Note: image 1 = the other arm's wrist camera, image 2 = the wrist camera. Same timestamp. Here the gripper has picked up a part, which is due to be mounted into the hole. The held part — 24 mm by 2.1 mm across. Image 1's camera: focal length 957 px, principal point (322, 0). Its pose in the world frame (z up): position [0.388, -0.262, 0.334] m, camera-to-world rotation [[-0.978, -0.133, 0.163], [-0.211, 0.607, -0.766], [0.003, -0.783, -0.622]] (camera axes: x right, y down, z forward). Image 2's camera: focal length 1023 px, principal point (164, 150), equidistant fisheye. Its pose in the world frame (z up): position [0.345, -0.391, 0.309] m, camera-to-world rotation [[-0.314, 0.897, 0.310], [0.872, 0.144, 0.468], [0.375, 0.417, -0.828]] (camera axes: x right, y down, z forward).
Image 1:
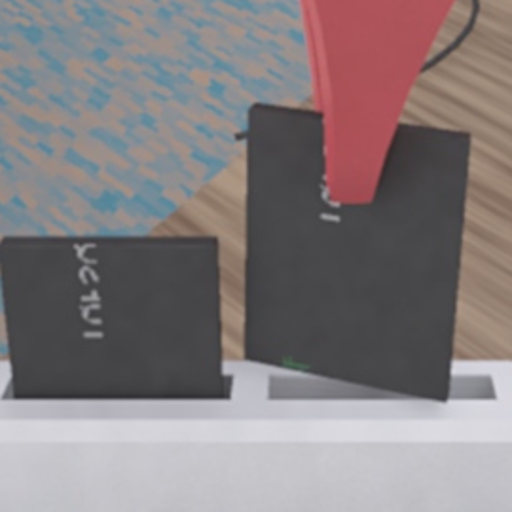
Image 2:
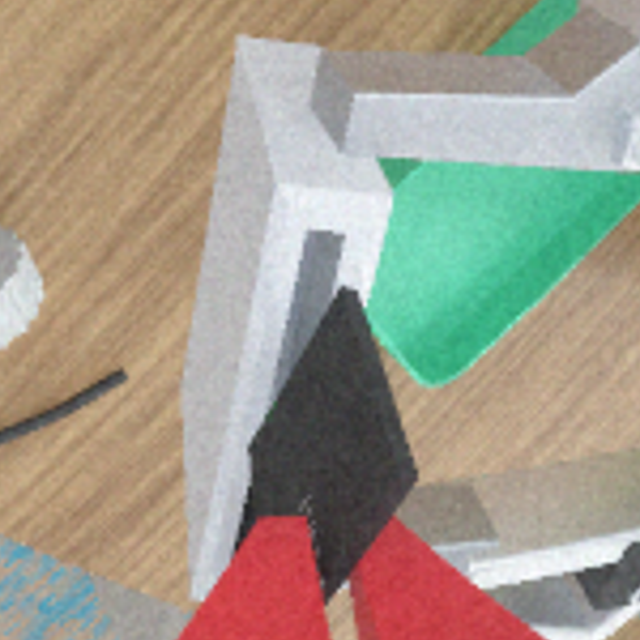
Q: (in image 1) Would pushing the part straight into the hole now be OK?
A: No. Turn the part 16° counterclockwise, as seen from its tail end. Shift the part 4 mm right. Then push it straight in.
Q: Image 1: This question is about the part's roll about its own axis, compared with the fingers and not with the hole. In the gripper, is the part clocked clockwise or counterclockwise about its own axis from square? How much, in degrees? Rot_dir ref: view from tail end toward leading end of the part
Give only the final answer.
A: 23° clockwise
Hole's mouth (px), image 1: (381, 386)
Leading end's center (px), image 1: (344, 376)
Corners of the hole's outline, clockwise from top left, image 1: (268, 374), (491, 374), (497, 400), (266, 400)
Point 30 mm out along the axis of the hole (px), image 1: (386, 151)
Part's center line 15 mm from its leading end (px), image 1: (350, 261)
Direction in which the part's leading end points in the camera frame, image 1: [-0.04, 0.96, 0.27]
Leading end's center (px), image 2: (300, 371)
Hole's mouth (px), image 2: (303, 332)
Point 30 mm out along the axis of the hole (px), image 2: (344, 520)
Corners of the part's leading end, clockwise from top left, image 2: (341, 283), (357, 289), (263, 450), (247, 445)
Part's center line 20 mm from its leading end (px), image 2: (323, 486)
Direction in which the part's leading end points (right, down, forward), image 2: [0.00, -0.37, 0.93]
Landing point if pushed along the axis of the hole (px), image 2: (299, 363)
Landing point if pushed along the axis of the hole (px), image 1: (344, 388)
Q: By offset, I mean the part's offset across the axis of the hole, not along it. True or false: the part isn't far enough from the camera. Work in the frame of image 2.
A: False
